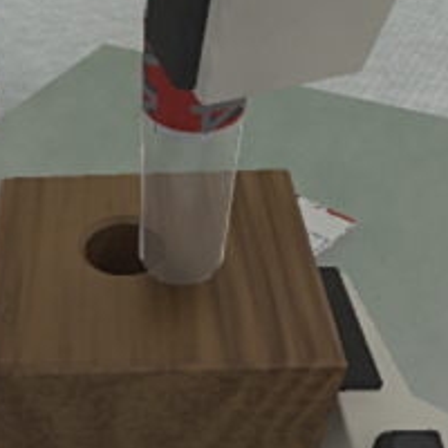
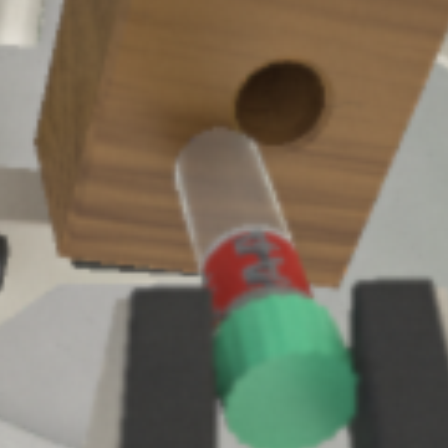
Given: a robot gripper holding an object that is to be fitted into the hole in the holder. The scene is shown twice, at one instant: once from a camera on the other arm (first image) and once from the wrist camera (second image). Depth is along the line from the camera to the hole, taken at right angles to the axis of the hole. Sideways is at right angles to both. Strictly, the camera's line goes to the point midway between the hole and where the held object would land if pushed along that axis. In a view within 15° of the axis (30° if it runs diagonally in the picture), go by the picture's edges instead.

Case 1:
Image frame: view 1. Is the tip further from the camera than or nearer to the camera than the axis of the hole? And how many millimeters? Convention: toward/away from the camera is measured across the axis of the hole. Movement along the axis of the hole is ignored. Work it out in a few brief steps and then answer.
View 1: tip at (180, 258), hole at (124, 244)
View 2: tip at (216, 164), hole at (282, 107)
Let g be the gap along the axis, d the offset away from view 1's camera, and s the offset to the right in view 1
s ≈ 6.7 mm
In view 1 it looks -1.8 mm out along the axis: 0.77 g + 0.64 d - 0.03 s = -1.8
In view 2 it looks -9.0 mm across the axis (right is positive): 0.69 d - 0.72 s = -9.0
Solving: g = 3.0 mm, d = -6.1 mm
Final answer: nearer, 6.1 mm
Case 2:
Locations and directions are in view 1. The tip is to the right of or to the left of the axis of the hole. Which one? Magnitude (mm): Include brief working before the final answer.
Tip at (180, 258), hole at (124, 244)
Gap along the axis ≈ 2.9 mm
Pushed straight in, it lands at (179, 277)
Its miss has a component of 55.5 px to the right
Scale that way ≈ 8.34 px/mm
Offset = 55.5 / 8.34 = 6.7 mm
Final answer: right, 6.7 mm
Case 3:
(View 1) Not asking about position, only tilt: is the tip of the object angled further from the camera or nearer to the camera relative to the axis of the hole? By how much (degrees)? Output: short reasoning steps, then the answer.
Tip at (180, 258)
10 mm back along its center line: (186, 187)
If it were straight, that would be at (184, 184)
The difference has a component of 2.8 px nearer to the camera
At about 5.75 px/mm, that's 2.8 / 5.75 = 0.5 mm
Its rear end leans asin(0.5 / 10) = 3° that way, so its tip points further from the camera
Final answer: further, 3 deg
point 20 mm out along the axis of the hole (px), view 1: (121, 91)
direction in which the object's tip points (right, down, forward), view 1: [0.02, 0.62, 0.78]
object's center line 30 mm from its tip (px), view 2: (272, 340)
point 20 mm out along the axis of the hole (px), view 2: (335, 209)
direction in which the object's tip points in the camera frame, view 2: [-0.17, -0.67, 0.72]
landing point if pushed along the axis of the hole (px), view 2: (210, 150)
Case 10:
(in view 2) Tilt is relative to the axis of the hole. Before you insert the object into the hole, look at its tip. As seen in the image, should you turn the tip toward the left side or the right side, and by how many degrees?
The left side, 3 degrees
